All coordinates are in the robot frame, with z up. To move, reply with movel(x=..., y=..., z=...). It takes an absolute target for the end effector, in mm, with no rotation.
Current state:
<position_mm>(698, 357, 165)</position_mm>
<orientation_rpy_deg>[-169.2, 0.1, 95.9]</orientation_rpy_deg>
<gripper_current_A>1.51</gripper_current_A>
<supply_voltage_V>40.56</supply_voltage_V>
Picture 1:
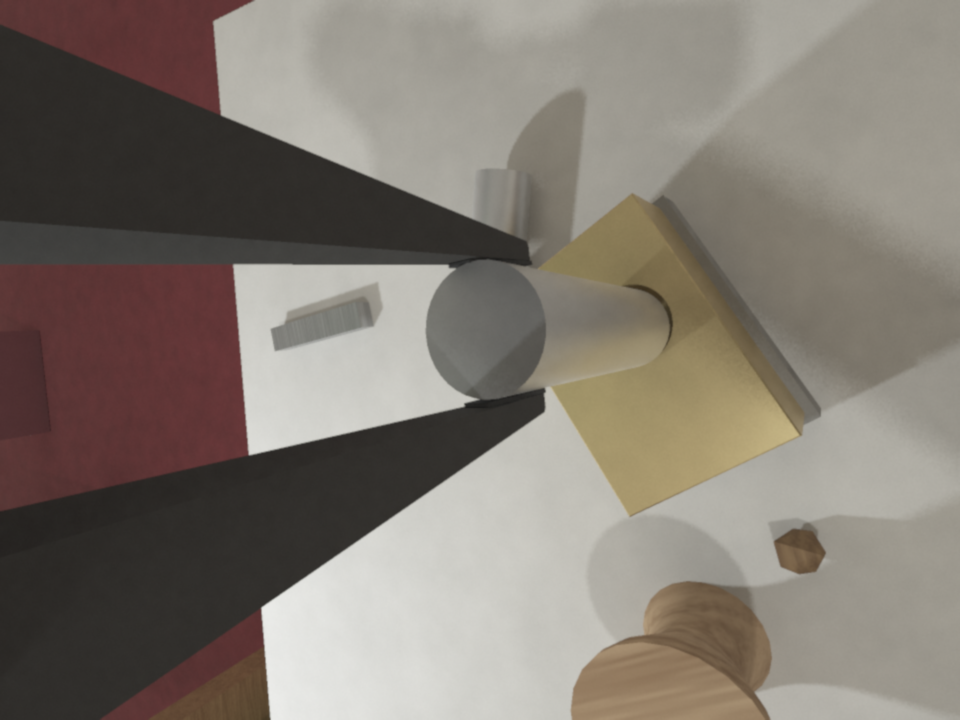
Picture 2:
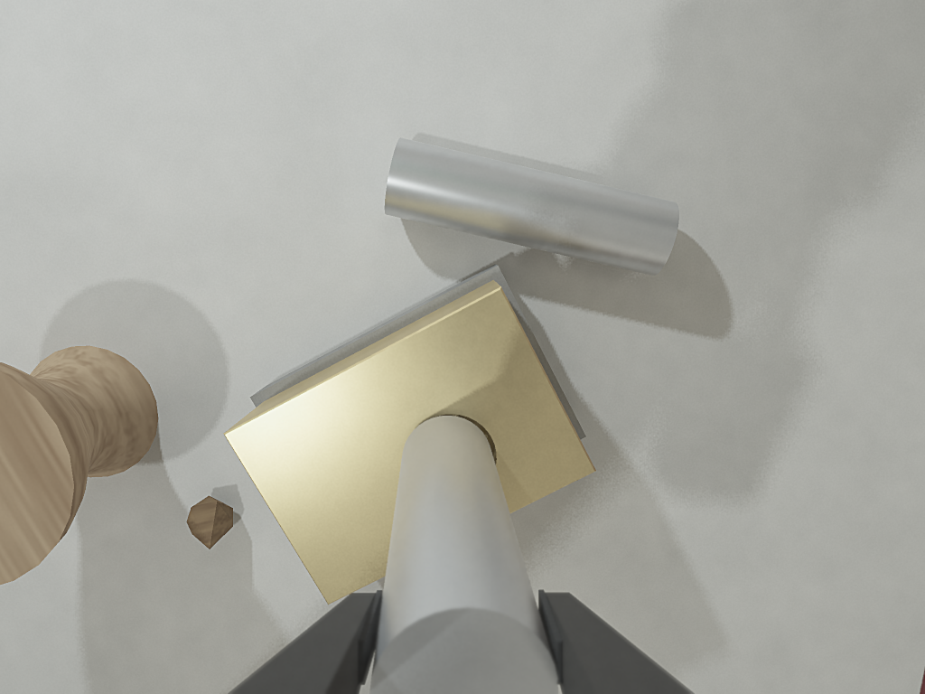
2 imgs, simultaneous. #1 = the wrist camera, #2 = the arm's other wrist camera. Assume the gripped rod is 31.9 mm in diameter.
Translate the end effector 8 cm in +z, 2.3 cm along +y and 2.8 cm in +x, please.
movel(x=726, y=380, z=245)

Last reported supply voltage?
40.56 V
